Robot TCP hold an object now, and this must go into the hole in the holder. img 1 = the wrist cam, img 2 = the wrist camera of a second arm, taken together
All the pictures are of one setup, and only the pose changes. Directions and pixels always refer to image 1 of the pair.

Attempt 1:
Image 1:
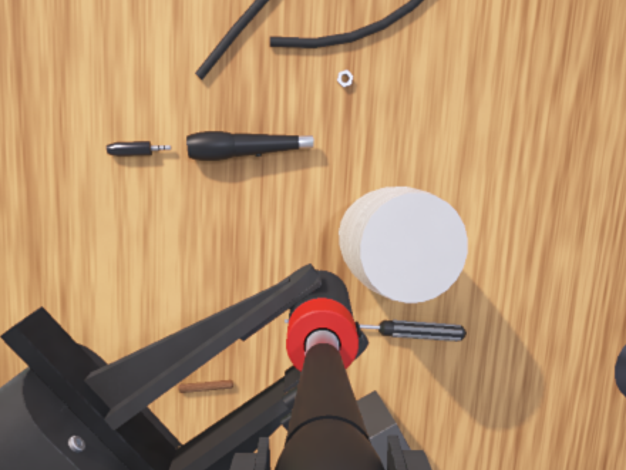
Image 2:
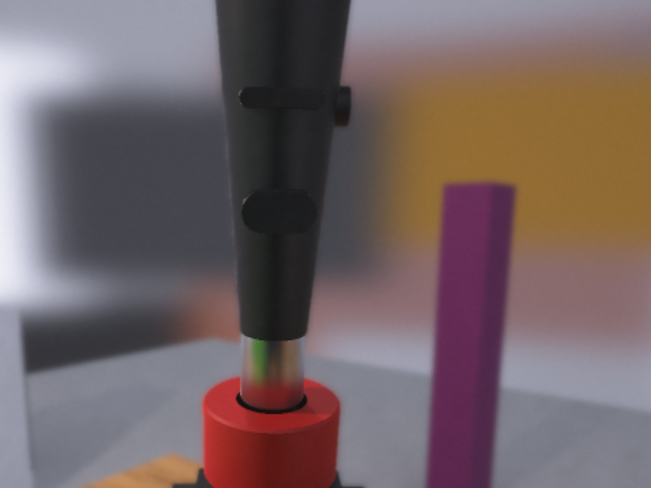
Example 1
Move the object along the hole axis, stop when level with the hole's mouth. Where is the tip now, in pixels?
(322, 345)

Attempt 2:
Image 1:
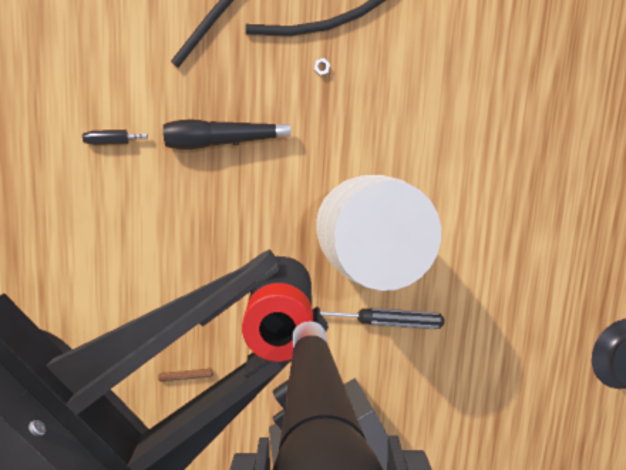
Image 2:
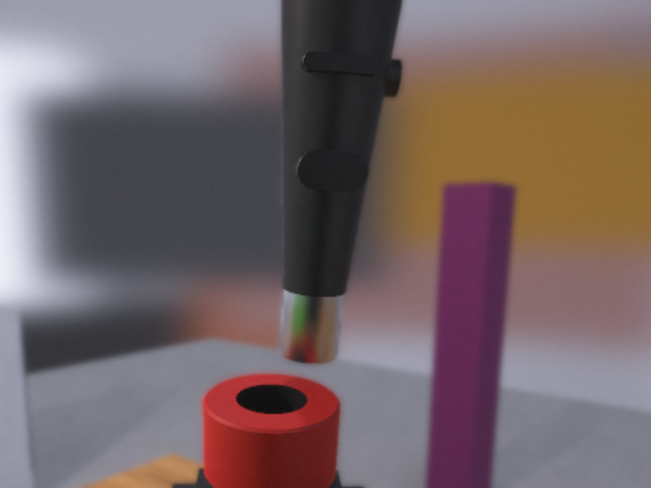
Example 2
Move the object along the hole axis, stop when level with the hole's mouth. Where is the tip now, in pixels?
(309, 330)

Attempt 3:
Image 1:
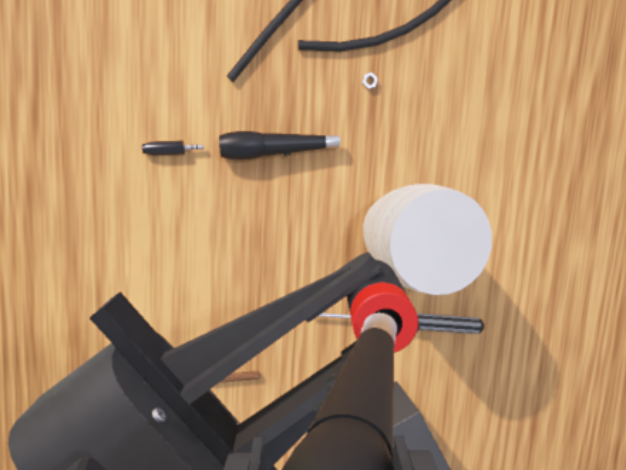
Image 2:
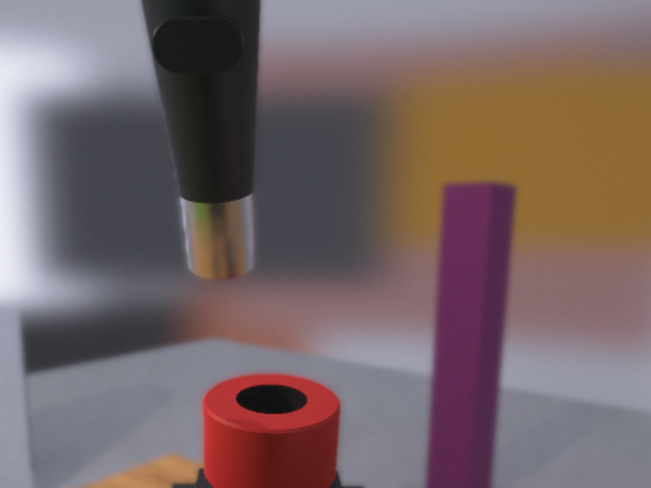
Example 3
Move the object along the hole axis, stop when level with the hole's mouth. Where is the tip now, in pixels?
(372, 306)
